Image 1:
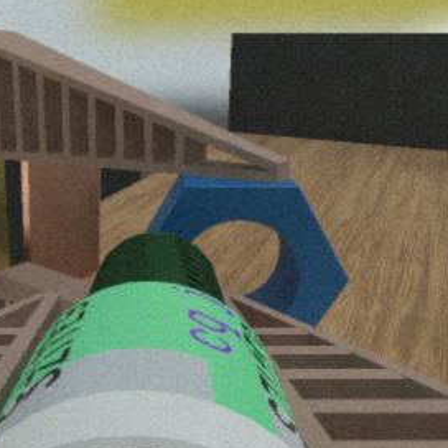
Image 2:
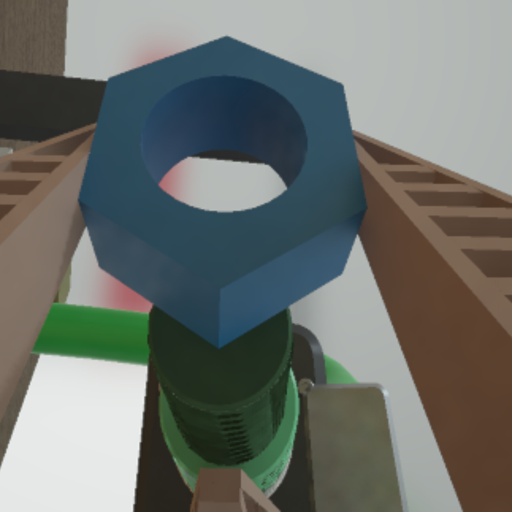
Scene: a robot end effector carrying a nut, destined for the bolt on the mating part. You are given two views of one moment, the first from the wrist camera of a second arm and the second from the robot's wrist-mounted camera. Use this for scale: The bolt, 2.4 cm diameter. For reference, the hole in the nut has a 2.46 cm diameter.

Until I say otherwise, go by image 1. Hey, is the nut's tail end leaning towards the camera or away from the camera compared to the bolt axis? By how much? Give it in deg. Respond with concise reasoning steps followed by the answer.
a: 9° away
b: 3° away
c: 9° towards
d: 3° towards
Leading end at x=238, y=279
20 mm back along its center line: x=227, y=250
If it were straight, that would be at x=227, y=254
The difference has a component of 4.2 px towards the camera
At about 4.07 px/mm, that's 4.2 / 4.07 = 1.0 mm
Its tail end leans asin(1.0 / 20) = 3° that way, so its leading end points away from the camera
Answer: d

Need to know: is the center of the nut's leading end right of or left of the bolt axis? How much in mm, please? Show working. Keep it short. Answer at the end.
Leading end at x=238, y=279, bolt at x=155, y=289
Gap along the axis ≈ 6.3 mm
Pushed straight on, it lands at x=242, y=289
Its miss has a component of 84.9 px right
Scale that way ≈ 5.22 px/mm
Offset = 84.9 / 5.22 = 16.3 mm
Answer: 16.3 mm right
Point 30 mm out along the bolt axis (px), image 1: x=157, y=250
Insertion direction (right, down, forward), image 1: [-0.05, 0.17, -0.98]
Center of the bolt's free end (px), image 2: x=220, y=323
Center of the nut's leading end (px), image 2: x=222, y=207
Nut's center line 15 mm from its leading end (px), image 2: x=223, y=157
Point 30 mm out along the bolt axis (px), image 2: x=209, y=230
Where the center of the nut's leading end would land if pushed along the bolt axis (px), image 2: x=223, y=225
